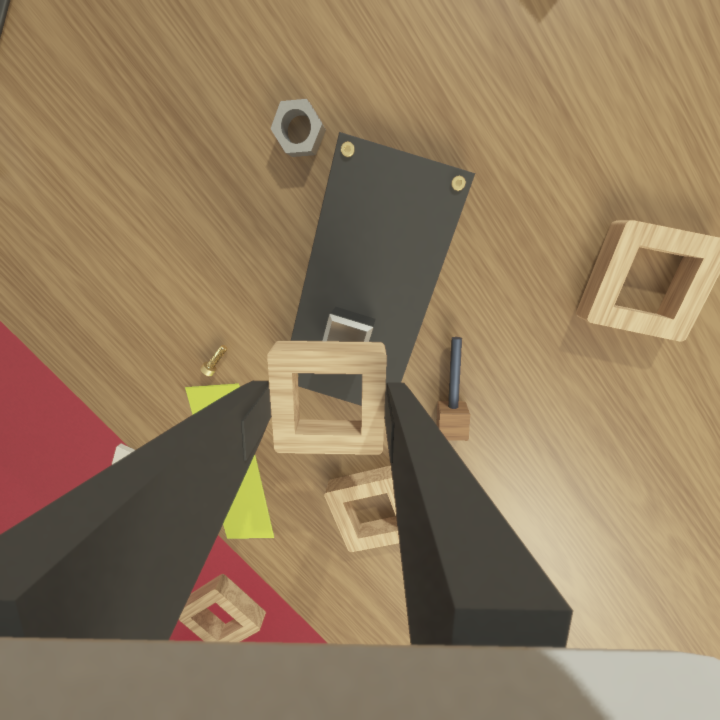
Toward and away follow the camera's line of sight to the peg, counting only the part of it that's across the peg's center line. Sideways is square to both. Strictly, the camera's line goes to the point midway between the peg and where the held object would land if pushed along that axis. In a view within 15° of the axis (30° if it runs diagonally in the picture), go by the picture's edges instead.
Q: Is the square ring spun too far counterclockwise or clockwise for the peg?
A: Counterclockwise
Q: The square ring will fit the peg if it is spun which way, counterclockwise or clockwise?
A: clockwise
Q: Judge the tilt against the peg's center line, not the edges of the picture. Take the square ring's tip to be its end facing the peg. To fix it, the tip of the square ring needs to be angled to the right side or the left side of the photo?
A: It needs to be angled to the right side.
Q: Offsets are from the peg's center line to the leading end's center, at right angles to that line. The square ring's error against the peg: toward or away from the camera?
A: Away
